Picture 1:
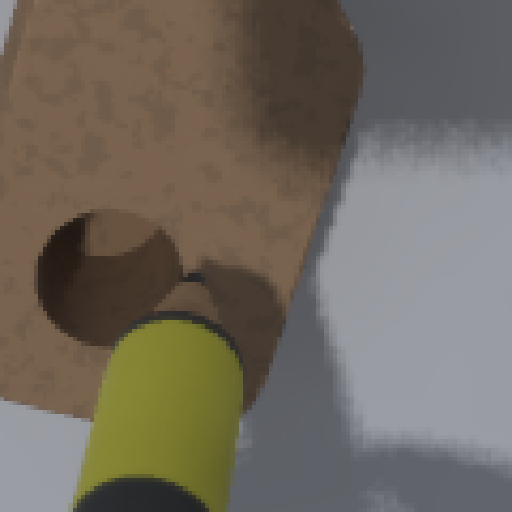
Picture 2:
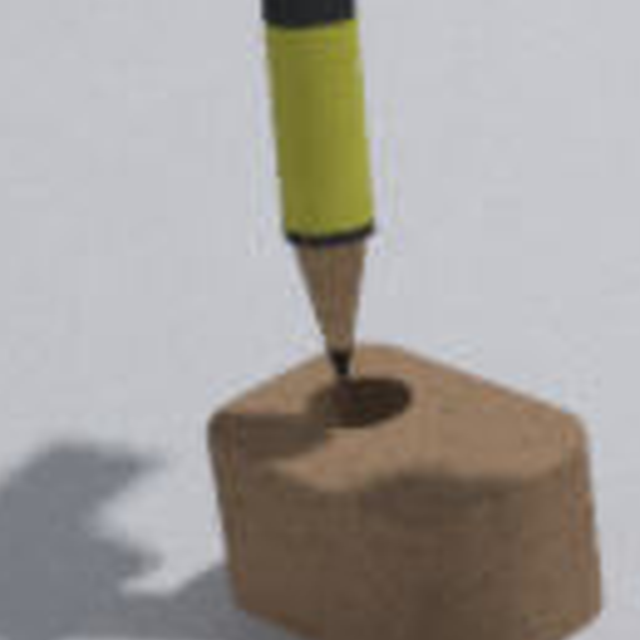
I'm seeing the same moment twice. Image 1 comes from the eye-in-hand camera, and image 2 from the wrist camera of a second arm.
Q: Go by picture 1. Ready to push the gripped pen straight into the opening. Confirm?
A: Not yet. Swing the gripped pen's rear end 8.6° right, pivoting on its leading end. Move the gripped pen 7 mm left and 2 mm to the far side. Then push it straight in.

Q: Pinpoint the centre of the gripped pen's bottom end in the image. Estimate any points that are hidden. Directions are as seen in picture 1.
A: (195, 275)

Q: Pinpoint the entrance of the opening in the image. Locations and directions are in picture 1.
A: (109, 279)

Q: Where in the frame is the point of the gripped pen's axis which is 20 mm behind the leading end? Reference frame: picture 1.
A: (173, 387)

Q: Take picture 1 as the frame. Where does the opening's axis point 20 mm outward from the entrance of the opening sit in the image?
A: (116, 376)

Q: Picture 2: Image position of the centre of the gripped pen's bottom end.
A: (342, 382)

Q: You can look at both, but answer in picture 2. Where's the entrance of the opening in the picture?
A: (358, 402)

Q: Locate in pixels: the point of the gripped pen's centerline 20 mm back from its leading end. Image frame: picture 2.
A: (327, 213)

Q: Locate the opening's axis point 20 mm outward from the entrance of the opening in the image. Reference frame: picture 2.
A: (337, 247)

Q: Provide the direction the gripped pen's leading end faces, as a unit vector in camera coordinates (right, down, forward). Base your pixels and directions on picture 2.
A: [0.05, 0.96, 0.28]

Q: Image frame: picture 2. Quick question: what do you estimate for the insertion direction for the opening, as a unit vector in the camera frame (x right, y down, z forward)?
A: [0.08, 0.91, 0.42]

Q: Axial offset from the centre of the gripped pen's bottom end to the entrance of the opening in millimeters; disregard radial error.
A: 7 mm

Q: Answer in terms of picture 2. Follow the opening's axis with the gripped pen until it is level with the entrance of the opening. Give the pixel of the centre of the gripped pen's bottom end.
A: (349, 434)

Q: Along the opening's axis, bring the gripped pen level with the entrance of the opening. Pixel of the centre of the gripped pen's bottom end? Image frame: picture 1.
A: (190, 246)

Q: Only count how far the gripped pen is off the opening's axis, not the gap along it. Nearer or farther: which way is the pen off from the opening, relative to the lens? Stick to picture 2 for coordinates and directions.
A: Nearer

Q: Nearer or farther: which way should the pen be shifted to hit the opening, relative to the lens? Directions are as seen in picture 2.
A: Farther
